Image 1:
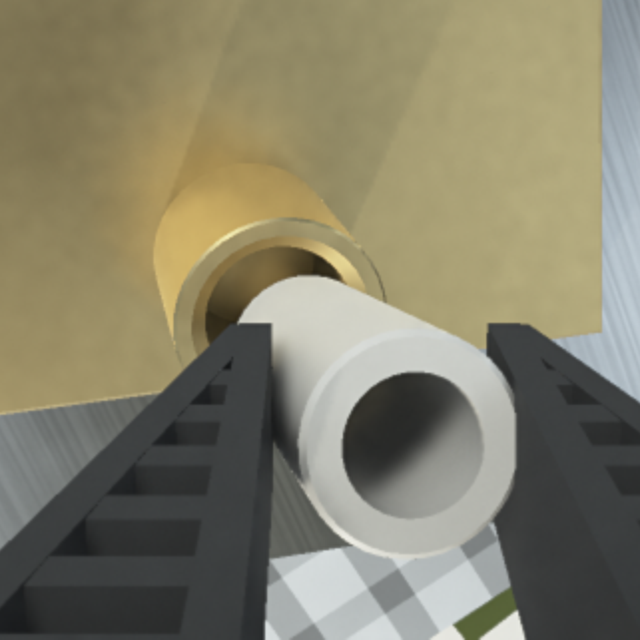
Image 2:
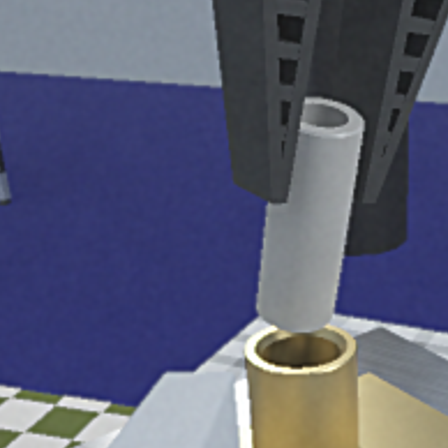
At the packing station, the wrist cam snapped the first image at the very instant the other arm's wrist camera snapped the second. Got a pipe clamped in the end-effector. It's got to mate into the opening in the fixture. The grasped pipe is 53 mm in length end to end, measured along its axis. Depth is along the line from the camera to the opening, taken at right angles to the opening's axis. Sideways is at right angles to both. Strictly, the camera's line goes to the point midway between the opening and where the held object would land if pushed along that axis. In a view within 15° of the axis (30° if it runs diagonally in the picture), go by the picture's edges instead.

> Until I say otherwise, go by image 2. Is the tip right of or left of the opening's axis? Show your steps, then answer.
Tip at [295, 309], opening at [301, 346]
Gap along the axis ≈ 11.0 mm
Pushed straight in, it lands at [297, 347]
Its miss has a component of 4.0 px left
Scale that way ≈ 3.87 px/mm
Offset = 4.0 / 3.87 = 1.0 mm
=> left
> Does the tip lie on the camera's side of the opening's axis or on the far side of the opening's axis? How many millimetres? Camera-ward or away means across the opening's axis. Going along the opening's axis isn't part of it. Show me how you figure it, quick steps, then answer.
Image 2: tip at [295, 309], opening at [301, 346]
Image 1: tip at [307, 352], opening at [282, 323]
Let g be the gap along the axis, d the offset away from image 2's camera, and s the offset to the right in image 2
s ≈ -1.0 mm
In image 2 it looks 9.4 mm out along the axis: 0.89 g + 0.46 d = 9.4
In image 1 it looks 1.2 mm across the axis (right is positive): -0.84 d - 0.54 s = 1.2
Solving: g = 11.0 mm, d = -0.8 mm
=> camera's side, 0.8 mm
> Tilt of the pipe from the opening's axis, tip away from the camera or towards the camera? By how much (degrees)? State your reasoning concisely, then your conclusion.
If it were straight, the pipe would be seen about 65° from end-on
It's seen about 55° from end-on
Its back end leans 65 - 55 = 10° towards the camera, so its tip points away from the camera
=> away, 10 degrees
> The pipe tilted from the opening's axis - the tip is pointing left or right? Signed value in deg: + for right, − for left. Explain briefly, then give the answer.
Tip at [295, 309]
50 mm back along its center line: [319, 129]
If it were straight, that would be at [285, 114]
The difference has a component of 32.7 px right
At about 4.41 px/mm, that's 32.7 / 4.41 = 7.4 mm
Its back end leans asin(7.4 / 50) = 9° that way, so its tip points left
=> -9
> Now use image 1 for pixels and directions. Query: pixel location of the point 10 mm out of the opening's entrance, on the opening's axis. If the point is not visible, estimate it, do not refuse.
[296, 350]
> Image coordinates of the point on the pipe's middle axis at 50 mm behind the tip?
[403, 436]
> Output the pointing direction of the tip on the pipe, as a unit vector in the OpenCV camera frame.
[-0.17, 0.00, 0.99]
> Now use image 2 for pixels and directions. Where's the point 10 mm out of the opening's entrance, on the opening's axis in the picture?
[299, 311]
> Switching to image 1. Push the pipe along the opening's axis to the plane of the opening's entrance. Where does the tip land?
[291, 322]
